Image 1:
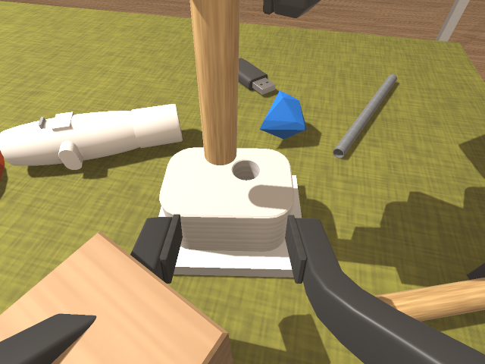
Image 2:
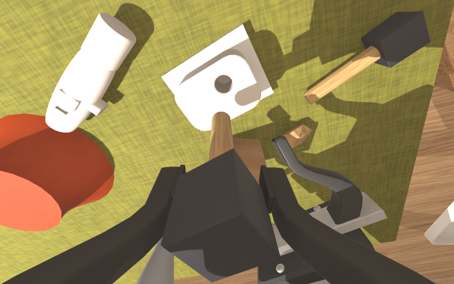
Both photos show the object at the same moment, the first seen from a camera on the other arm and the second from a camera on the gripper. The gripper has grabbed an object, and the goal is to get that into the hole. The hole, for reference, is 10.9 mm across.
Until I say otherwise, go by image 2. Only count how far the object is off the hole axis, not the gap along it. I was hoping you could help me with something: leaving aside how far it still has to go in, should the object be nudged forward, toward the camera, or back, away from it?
forward
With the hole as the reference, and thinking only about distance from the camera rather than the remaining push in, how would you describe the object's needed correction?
Closer to the camera
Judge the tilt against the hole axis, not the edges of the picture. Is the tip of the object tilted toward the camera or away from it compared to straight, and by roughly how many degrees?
Away from the camera, 2°
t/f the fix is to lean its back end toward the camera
false
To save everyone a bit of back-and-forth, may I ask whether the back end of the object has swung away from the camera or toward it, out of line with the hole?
Toward
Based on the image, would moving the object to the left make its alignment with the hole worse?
Yes
